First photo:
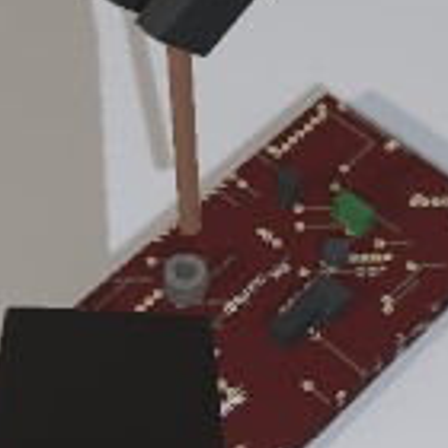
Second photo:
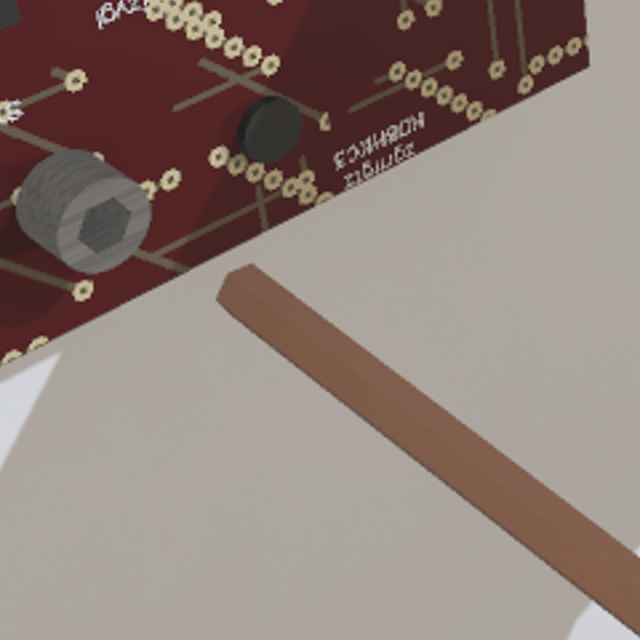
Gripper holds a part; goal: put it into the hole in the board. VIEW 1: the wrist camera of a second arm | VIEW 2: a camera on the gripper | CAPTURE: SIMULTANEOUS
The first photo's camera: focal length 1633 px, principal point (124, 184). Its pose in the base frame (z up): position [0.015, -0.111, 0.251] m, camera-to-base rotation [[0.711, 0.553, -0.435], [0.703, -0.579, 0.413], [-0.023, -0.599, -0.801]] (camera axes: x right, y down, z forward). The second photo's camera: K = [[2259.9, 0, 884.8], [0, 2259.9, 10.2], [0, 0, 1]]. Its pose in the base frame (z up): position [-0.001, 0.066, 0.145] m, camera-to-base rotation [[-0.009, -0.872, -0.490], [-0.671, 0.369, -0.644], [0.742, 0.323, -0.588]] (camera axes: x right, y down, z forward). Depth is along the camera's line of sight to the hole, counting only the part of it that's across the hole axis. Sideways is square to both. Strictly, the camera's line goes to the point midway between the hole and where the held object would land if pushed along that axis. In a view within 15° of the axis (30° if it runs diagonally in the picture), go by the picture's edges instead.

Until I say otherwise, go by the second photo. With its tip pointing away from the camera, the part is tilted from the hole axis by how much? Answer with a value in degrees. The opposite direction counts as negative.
-3

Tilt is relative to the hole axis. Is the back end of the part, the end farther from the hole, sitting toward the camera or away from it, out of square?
Away from it

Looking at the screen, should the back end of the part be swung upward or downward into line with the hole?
upward

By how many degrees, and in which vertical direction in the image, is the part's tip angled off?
2° up

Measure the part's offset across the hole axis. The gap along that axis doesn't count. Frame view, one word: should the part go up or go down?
down
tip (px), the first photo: (190, 227)
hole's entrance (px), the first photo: (185, 271)
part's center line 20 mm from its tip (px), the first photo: (185, 149)
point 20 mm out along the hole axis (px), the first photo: (186, 204)
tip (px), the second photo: (238, 286)
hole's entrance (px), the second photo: (104, 225)
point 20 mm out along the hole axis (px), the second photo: (267, 339)
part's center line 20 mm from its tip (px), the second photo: (424, 430)
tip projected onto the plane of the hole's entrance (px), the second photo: (111, 199)
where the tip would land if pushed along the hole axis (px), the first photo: (189, 280)
